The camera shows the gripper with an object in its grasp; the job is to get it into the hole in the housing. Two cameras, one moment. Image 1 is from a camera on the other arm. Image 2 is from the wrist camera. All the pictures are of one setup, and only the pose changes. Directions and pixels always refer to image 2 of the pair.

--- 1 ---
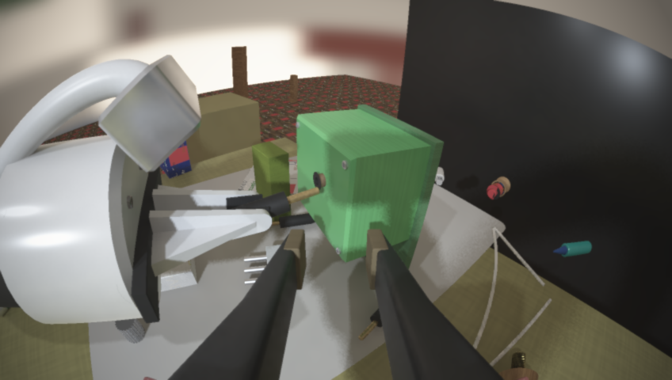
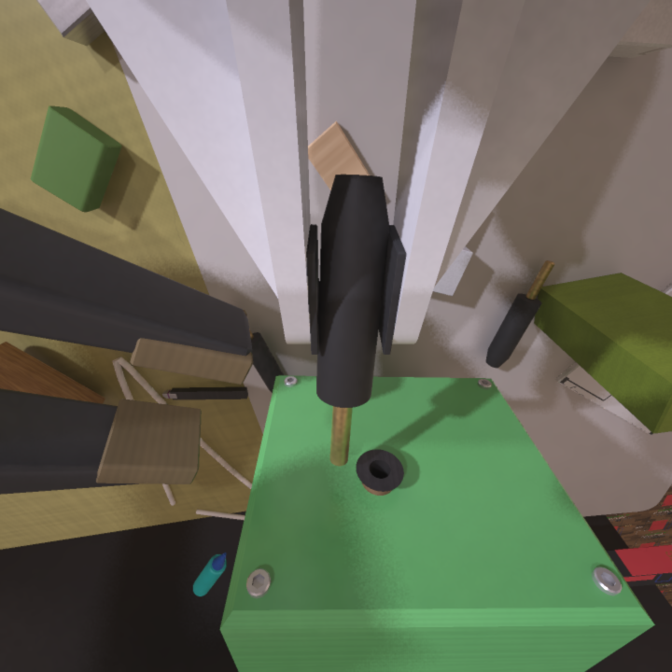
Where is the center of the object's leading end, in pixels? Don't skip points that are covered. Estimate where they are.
[338, 461]
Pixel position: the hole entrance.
[379, 469]

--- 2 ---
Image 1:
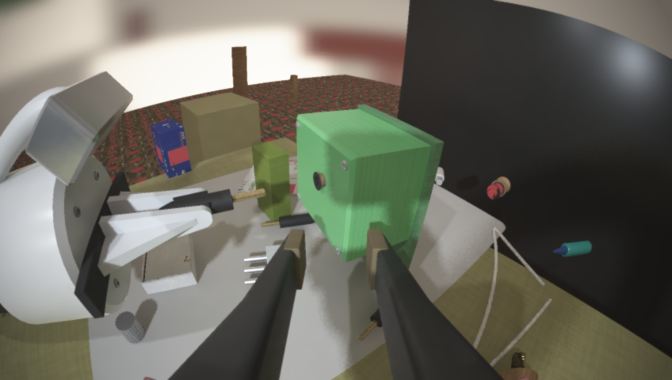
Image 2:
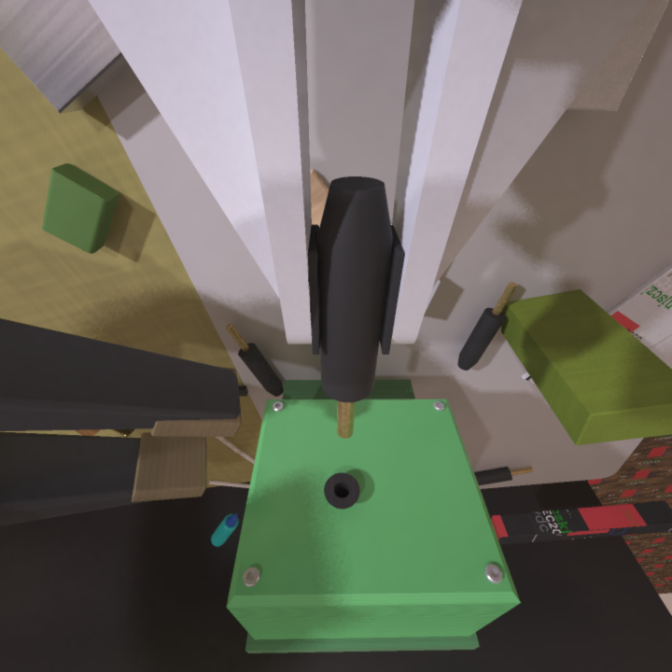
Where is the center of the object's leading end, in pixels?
[344, 432]
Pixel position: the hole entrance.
[341, 490]
